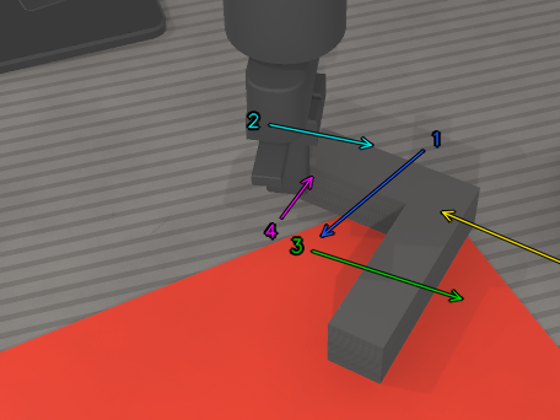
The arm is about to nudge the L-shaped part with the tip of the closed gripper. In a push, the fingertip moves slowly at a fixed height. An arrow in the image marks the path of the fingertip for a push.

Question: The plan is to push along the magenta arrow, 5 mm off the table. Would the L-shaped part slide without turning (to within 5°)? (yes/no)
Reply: no

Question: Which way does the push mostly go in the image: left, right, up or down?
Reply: up

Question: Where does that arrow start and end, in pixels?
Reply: From (281, 217) to (311, 177)
